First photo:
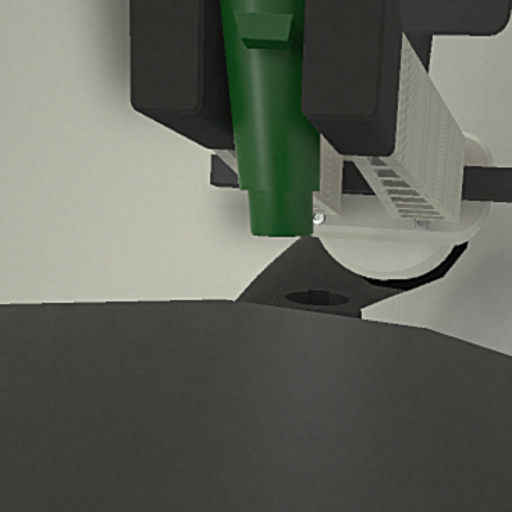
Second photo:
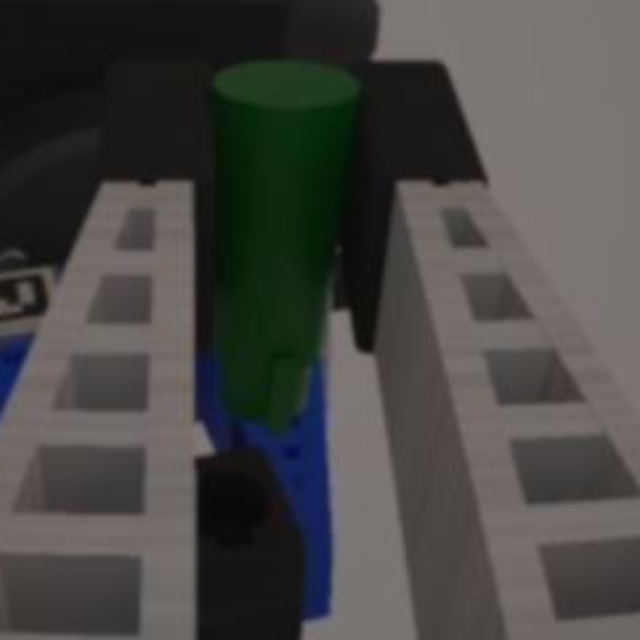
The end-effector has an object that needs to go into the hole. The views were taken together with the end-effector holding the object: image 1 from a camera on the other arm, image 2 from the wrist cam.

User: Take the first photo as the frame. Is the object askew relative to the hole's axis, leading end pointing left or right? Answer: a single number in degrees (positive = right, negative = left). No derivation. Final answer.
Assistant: 4

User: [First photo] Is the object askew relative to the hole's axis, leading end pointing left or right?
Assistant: right

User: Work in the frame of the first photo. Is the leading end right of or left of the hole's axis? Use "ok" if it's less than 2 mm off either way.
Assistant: left

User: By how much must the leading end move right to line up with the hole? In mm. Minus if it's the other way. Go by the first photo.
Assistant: 6

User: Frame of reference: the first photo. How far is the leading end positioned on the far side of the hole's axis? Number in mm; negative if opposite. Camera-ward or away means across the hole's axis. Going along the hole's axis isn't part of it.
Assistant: -3

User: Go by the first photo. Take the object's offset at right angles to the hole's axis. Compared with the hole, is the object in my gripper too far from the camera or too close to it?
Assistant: It's too close to the camera.

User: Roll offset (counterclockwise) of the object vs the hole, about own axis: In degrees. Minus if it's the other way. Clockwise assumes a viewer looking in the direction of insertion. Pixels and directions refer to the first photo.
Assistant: 0

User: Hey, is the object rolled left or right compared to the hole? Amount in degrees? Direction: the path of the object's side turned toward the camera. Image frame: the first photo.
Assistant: 0°
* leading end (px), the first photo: (282, 234)
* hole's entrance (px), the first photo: (317, 298)
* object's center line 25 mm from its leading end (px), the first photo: (273, 49)
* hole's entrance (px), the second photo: (221, 503)
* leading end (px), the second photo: (261, 397)
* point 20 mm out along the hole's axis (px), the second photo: (217, 352)
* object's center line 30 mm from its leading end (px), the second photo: (283, 138)
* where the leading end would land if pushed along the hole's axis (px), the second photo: (261, 471)
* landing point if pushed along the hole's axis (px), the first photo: (281, 301)

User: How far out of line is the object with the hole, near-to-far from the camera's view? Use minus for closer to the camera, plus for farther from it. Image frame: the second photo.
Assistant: +5 mm

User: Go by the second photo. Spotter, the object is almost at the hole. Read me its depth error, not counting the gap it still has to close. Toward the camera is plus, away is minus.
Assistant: -5 mm
